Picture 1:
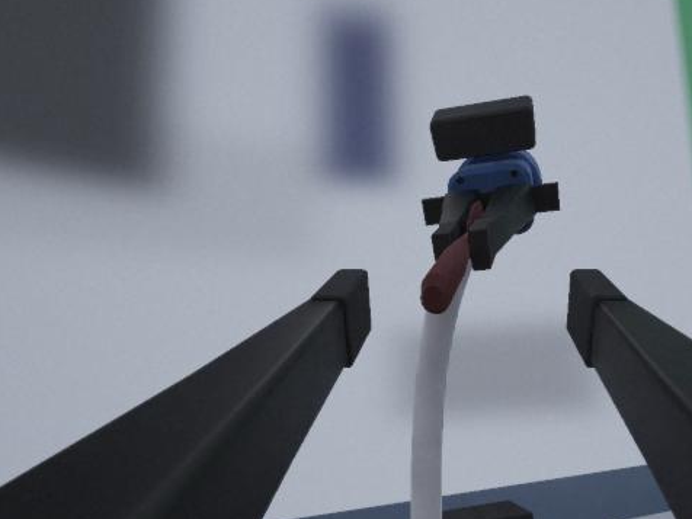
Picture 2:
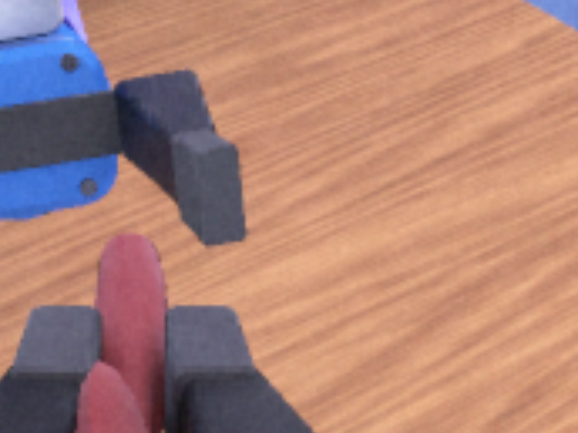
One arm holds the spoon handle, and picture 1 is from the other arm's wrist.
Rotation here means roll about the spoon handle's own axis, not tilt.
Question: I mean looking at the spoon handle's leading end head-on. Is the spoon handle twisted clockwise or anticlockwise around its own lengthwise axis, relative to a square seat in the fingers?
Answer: Clockwise
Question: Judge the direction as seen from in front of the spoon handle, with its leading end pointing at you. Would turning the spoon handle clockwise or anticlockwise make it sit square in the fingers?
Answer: Anticlockwise
